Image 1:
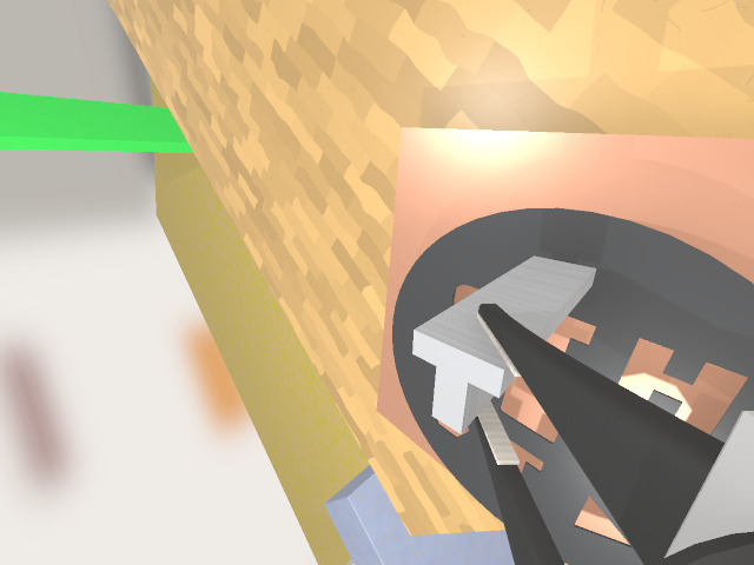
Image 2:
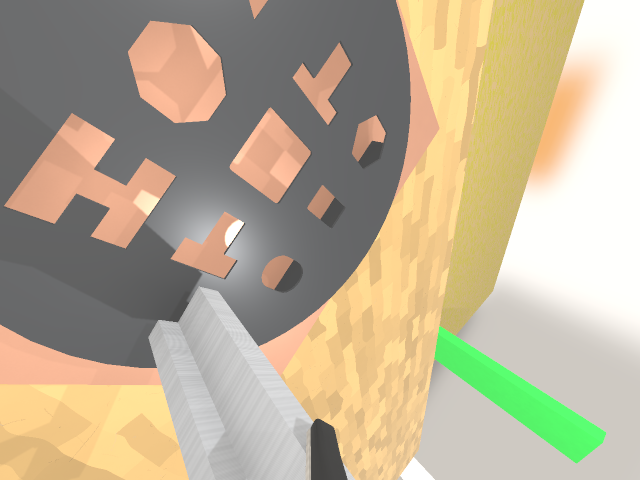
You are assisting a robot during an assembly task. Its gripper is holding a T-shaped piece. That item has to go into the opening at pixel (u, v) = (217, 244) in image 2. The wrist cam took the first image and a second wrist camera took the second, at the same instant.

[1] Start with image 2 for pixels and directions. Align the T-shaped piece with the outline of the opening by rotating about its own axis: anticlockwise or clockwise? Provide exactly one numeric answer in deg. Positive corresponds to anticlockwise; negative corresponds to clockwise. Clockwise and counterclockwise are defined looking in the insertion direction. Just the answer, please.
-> -4
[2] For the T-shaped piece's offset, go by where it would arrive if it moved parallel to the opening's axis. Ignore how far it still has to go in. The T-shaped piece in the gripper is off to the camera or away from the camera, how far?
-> Away from the camera, 23.3 mm.
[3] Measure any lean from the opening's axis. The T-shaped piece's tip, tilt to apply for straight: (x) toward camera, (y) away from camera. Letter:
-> x
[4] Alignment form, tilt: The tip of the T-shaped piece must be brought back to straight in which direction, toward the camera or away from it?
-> The tip must be brought back 2° toward the camera.
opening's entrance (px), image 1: (554, 338)
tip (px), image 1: (557, 287)
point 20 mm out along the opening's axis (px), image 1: (544, 349)
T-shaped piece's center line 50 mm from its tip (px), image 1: (527, 315)
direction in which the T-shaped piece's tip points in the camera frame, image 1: [0.69, -0.26, 0.67]
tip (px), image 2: (193, 314)
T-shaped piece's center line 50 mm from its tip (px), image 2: (227, 377)
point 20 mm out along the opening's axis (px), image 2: (231, 258)
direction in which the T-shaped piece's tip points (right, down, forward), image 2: [-0.61, -0.34, 0.71]
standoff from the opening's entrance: 12.4 mm
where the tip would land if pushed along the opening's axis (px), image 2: (187, 302)
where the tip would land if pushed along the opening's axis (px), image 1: (564, 282)
